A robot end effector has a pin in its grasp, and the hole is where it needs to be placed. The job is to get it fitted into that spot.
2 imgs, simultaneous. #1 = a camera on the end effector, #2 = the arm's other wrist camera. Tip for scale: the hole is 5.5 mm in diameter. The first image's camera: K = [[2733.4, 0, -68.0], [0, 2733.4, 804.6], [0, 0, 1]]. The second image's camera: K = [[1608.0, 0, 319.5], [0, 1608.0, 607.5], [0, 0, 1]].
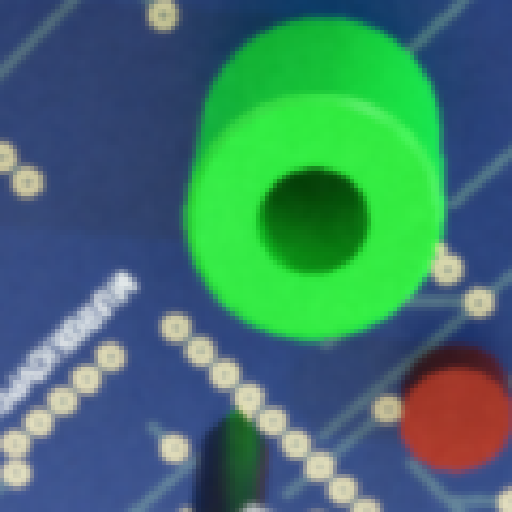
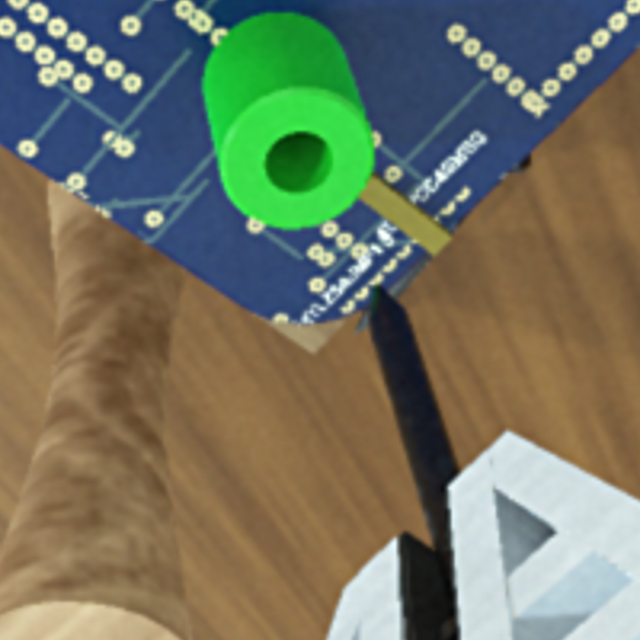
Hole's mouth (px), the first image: (313, 221)
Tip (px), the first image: (238, 412)
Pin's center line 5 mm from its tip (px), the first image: (232, 460)
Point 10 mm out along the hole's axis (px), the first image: (308, 297)
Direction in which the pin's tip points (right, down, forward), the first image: [0.14, -0.52, 0.84]
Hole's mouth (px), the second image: (298, 163)
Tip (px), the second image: (377, 285)
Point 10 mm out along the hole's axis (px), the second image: (318, 232)
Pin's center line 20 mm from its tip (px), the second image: (435, 471)
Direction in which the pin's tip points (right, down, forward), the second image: [-0.15, -0.71, 0.69]
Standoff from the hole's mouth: 19.7 mm
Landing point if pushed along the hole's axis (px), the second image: (331, 142)
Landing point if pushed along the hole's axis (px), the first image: (256, 250)

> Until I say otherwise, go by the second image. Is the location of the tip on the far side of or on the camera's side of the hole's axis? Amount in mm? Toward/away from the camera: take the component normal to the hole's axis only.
Camera's side, 0.9 mm

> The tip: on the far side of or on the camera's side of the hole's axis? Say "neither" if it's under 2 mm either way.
neither

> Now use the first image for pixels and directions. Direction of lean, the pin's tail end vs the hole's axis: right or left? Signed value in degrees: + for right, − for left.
0
